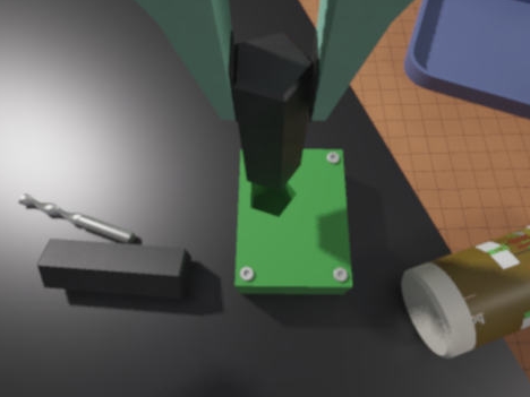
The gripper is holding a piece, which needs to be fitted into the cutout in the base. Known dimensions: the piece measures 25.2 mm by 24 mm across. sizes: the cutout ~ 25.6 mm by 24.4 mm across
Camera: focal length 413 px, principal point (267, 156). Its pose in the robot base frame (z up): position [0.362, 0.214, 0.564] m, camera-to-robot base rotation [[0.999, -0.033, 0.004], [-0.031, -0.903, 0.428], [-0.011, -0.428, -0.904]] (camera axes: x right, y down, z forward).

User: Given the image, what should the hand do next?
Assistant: It's lined up and straight, so slide it straight in.
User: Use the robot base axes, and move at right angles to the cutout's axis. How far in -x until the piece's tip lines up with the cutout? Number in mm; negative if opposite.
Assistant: 0.1
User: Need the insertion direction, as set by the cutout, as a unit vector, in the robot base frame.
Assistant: [0.00, 0.00, -1.00]
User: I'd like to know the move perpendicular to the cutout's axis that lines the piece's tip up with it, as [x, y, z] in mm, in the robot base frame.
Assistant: [-0.1, 0.0, 0.0]
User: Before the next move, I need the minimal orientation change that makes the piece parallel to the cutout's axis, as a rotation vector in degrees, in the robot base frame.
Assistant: [0, 0, 0]
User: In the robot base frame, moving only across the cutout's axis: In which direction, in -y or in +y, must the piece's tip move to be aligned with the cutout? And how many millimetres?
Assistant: 0.0 mm
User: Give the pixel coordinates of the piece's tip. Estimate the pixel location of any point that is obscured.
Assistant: (271, 166)
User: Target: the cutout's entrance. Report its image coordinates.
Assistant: (271, 193)
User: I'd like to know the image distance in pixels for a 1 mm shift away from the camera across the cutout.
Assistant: 1.8
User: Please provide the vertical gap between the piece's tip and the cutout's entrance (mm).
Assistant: 35.9
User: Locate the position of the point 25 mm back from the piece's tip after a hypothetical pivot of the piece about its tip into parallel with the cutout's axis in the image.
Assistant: (271, 140)
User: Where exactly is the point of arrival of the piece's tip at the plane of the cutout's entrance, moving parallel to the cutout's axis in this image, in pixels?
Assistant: (271, 193)
